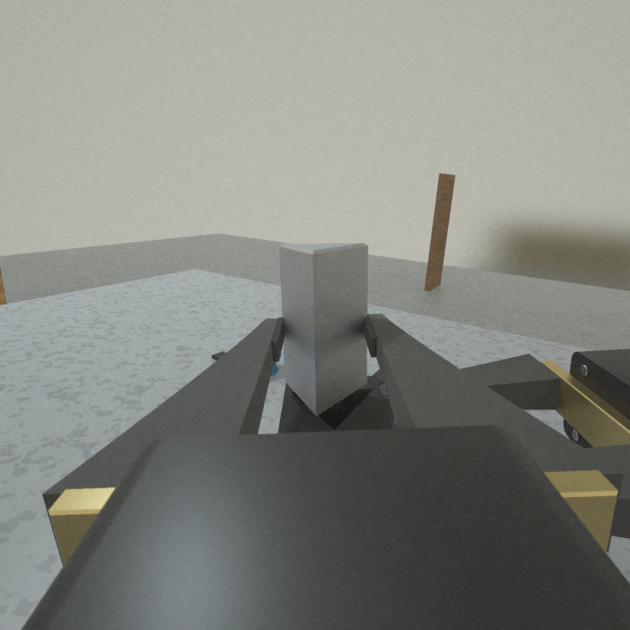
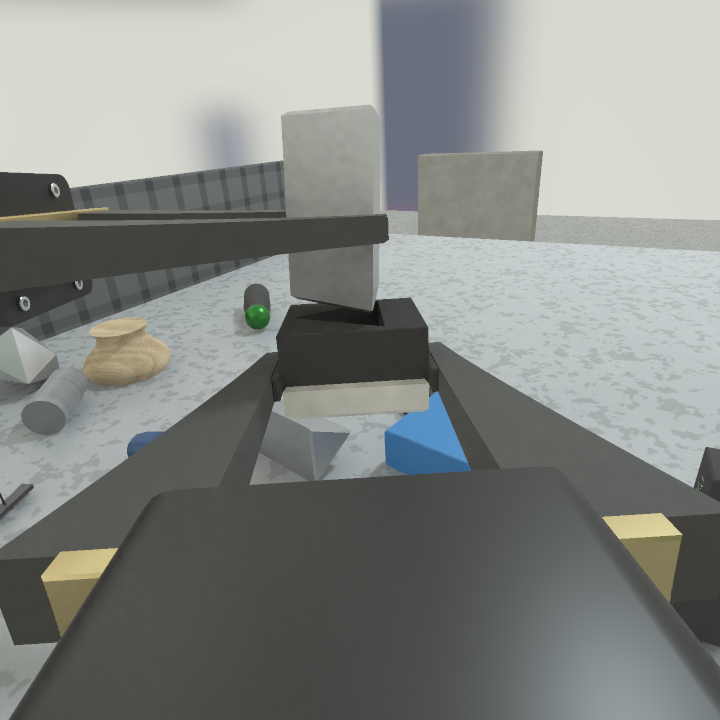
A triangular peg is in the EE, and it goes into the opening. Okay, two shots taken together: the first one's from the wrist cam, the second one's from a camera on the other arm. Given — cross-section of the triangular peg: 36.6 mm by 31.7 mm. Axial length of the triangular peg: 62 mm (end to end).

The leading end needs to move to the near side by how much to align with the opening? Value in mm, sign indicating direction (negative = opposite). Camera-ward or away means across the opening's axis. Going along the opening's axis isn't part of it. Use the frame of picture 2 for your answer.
4
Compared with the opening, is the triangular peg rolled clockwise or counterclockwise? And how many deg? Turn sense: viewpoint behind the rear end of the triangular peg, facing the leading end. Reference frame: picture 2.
Clockwise, 7°
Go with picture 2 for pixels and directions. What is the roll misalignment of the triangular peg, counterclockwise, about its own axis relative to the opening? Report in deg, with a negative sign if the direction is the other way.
-7
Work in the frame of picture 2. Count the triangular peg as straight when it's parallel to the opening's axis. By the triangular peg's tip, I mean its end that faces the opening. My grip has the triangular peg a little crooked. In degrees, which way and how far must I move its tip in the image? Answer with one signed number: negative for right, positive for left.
-3°
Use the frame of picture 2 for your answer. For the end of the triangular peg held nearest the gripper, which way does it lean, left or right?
right
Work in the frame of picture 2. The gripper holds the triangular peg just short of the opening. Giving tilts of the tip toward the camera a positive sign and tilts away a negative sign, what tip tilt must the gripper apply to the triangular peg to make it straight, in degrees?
+2°
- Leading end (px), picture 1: (322,394)
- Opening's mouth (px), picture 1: (332,402)
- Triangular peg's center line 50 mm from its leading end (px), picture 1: (320,276)
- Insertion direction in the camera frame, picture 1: [0.05, 0.95, 0.30]
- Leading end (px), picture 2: (347,299)
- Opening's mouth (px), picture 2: (351,314)
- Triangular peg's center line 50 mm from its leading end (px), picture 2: (345,152)
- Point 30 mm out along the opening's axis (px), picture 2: (346,229)
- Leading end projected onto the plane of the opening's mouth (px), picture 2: (348,311)
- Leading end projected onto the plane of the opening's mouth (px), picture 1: (323,404)
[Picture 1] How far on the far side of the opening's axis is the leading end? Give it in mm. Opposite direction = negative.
-1
